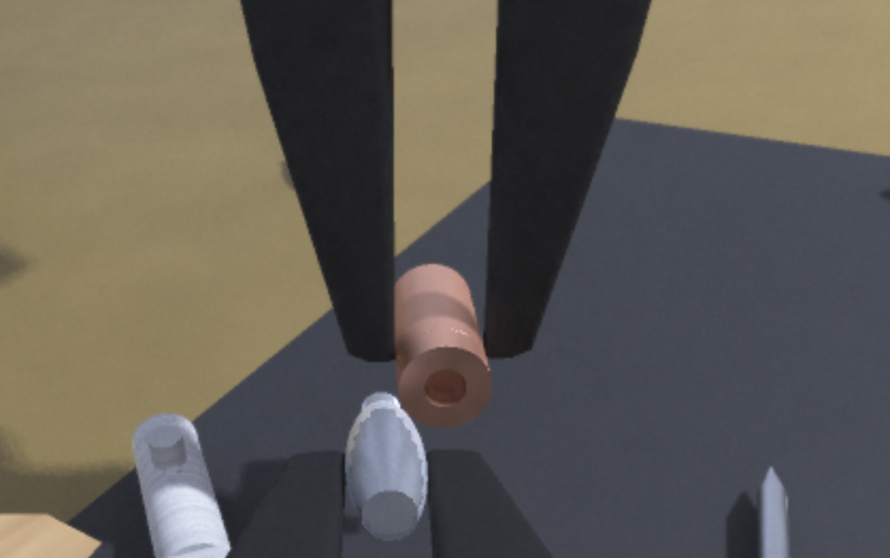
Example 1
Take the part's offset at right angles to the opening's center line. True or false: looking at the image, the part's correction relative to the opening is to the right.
True

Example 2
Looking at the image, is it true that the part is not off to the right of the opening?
Yes

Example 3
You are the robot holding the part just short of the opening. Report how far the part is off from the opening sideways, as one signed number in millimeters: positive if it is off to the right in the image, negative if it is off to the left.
-11 mm

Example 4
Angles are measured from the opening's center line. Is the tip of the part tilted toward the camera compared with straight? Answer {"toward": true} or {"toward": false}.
{"toward": false}

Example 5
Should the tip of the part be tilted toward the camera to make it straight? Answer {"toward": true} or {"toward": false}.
{"toward": true}
